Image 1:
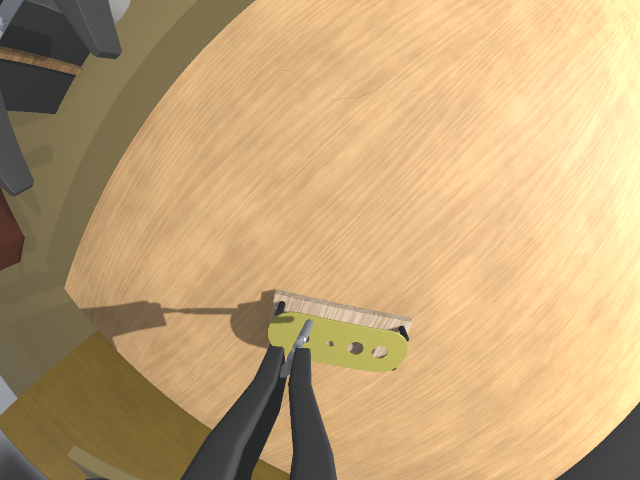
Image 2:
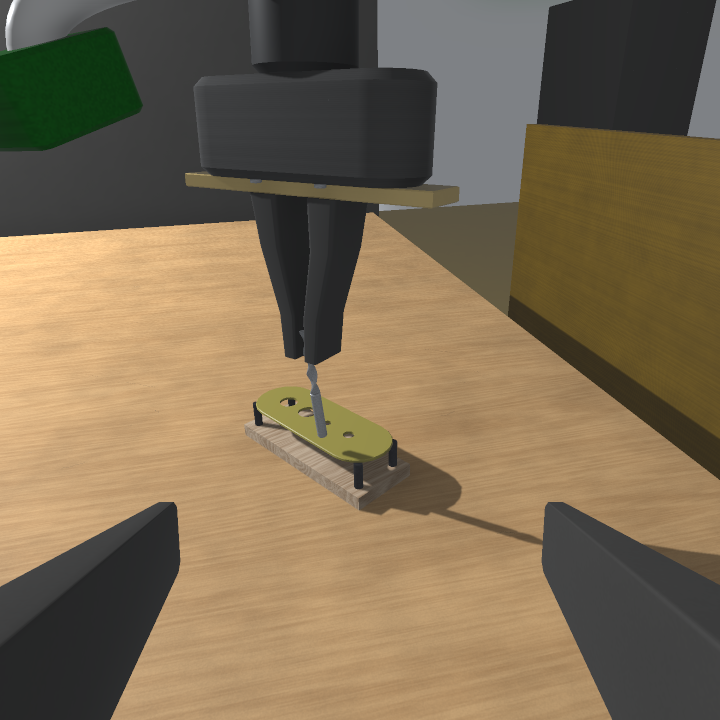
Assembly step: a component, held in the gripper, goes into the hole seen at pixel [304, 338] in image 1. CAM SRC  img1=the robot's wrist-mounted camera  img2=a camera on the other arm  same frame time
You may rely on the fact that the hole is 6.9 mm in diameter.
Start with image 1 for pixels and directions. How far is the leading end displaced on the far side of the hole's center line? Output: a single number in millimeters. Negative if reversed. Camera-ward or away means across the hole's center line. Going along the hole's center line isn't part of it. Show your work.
Image 1: leading end at [309, 322], hole at [304, 338]
Image 2: leading end at [322, 435], hole at [348, 434]
Let g be the gap along the axis, d the offset away from image 1's camera, and s the offset to the right in image 1
s ≈ 1.4 mm
In image 1 it looks -10.7 mm out along the axis: 0.57 g + 0.82 d = -10.7
In image 2 it looks 0.3 mm out along the axis: 0.84 g + 0.4 d + 0.38 s = 0.3
Solving: g = 8.9 mm, d = -19.2 mm
Final answer: -19.2
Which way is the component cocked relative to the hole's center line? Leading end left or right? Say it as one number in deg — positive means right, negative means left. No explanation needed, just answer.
+6
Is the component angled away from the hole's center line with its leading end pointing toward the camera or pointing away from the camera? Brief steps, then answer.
If it were straight, the component would be seen about 32° from end-on
It's seen about 21° from end-on
Its back end leans 32 - 21 = 11° toward the camera, so its leading end points away from the camera
Final answer: away
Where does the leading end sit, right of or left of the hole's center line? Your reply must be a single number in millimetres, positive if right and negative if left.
+1.4
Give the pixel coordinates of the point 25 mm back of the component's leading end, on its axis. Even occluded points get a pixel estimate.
[302, 336]
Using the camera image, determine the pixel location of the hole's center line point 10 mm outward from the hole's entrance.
[303, 346]
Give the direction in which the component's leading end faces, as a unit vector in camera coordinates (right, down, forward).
[0.10, -0.04, 0.99]
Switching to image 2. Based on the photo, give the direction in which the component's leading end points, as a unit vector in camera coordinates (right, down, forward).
[0.08, 0.78, 0.61]
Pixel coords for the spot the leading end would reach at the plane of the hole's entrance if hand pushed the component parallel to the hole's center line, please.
[323, 448]
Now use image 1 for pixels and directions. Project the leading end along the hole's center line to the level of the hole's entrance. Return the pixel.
[310, 316]
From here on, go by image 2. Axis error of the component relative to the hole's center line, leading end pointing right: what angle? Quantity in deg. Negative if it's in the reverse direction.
+4
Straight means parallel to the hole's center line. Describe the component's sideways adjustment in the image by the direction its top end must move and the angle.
Right, 4°
